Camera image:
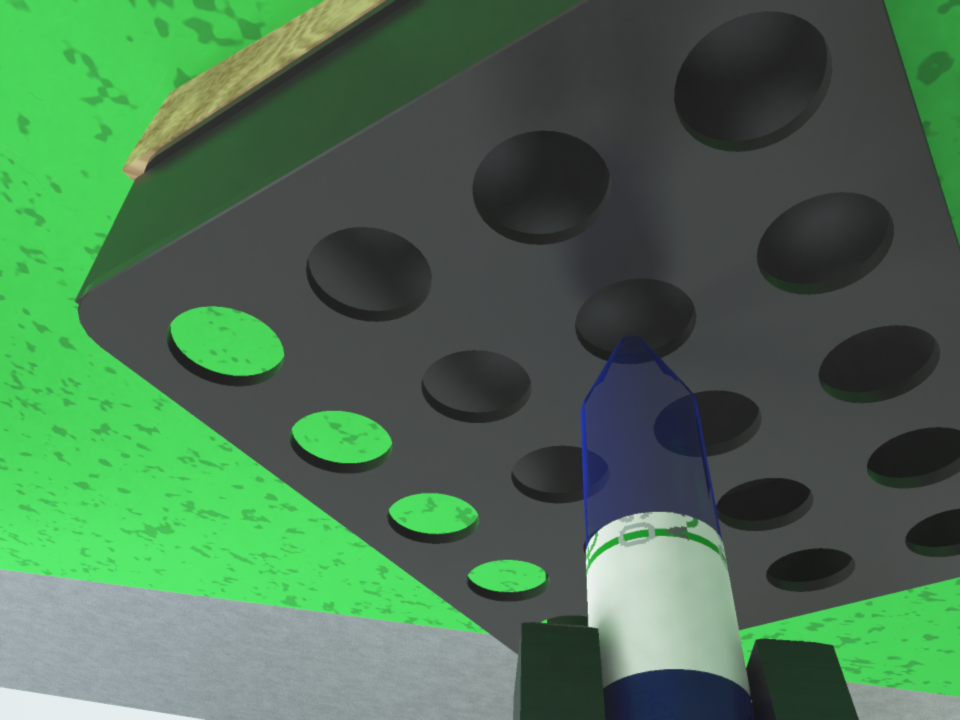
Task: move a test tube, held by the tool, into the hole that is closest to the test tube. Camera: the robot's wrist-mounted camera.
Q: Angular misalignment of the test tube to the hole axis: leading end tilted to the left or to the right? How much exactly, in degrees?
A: right, 1°

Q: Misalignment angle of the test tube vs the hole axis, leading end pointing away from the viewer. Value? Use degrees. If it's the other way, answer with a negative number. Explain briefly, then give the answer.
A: Leading end at (631, 345)
50 mm back along its center line: (650, 520)
If it were straight, that would be at (657, 534)
The difference has a component of 13.4 px toward the viewer
At about 2.86 px/mm, that's 13.4 / 2.86 = 4.7 mm
Its back end leans asin(4.7 / 50) = 5° that way, so its leading end points away from the viewer
Final answer: 5

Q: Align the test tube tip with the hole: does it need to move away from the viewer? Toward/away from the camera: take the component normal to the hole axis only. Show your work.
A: Leading end at (631, 345), hole at (635, 323)
Gap along the axis ≈ 1.5 mm
Pushed straight in, it lands at (630, 340)
Its miss has a component of 16.5 px away from the viewer
Scale that way ≈ 3.06 px/mm
Offset = 16.5 / 3.06 = 5.4 mm
Final answer: no

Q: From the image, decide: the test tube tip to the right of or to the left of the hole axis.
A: left

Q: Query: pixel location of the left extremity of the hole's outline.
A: (575, 332)

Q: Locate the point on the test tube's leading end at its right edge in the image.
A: (644, 343)

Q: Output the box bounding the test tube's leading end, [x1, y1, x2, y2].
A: [617, 335, 644, 355]

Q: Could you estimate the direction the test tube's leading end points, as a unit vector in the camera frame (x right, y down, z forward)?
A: [0.06, -0.66, 0.75]

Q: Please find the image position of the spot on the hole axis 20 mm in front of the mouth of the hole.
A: (645, 390)

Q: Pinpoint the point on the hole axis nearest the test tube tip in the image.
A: (635, 328)
